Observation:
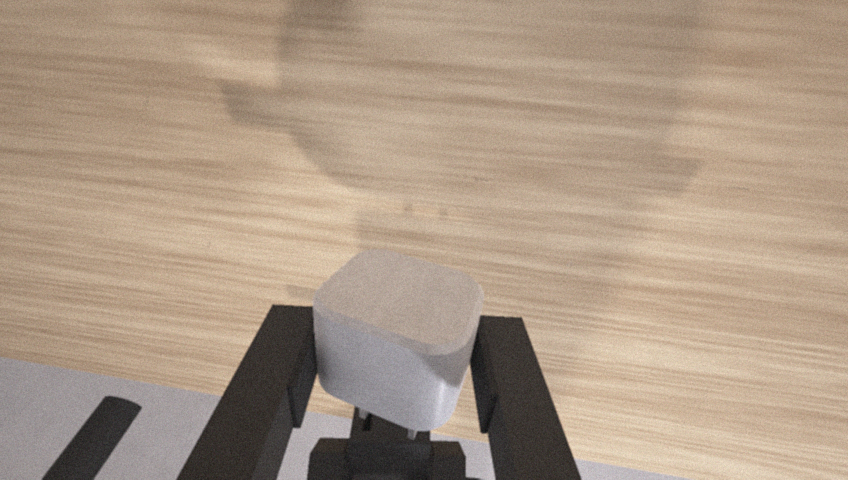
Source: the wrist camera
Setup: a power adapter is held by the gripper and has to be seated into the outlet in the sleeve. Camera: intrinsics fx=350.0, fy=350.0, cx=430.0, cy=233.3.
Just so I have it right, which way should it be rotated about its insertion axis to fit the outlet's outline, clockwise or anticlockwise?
Anticlockwise
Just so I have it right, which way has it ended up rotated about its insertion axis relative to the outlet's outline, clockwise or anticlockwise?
Clockwise
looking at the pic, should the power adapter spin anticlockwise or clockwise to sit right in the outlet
anticlockwise
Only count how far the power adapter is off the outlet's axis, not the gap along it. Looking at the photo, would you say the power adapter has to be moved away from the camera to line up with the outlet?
Yes
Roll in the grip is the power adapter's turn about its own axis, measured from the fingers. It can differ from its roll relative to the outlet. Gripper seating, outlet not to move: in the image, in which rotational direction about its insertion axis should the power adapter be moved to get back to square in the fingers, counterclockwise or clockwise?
Counterclockwise
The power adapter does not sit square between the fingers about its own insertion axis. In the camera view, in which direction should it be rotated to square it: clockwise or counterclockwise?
Counterclockwise
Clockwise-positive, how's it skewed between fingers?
+21°
